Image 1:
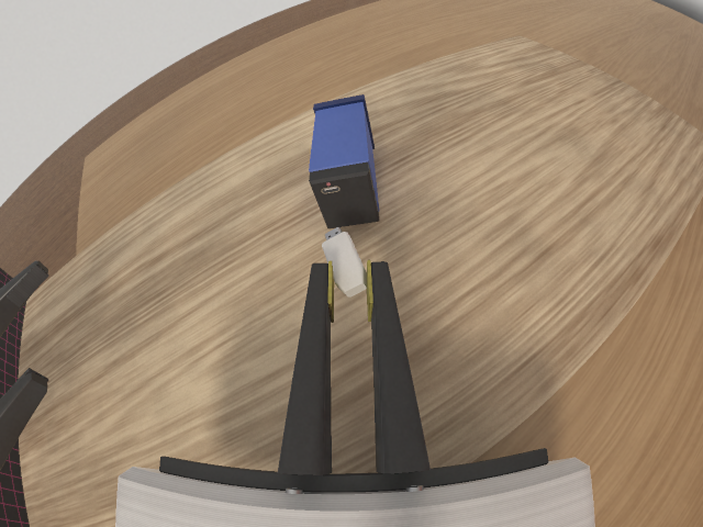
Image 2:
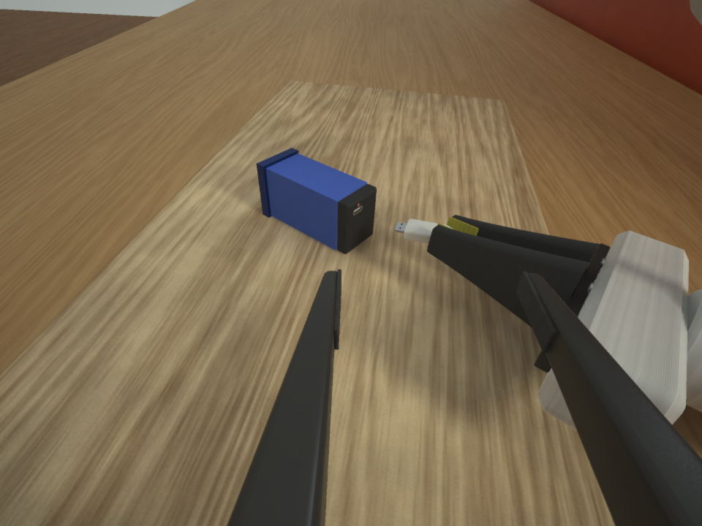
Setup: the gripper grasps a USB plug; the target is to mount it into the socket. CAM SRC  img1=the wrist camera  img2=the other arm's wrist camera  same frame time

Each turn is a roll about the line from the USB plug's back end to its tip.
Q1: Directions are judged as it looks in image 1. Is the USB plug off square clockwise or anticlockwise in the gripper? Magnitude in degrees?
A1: Anticlockwise, 21.6 degrees

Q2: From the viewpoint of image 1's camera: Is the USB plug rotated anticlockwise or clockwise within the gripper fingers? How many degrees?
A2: Anticlockwise, 21.6 degrees
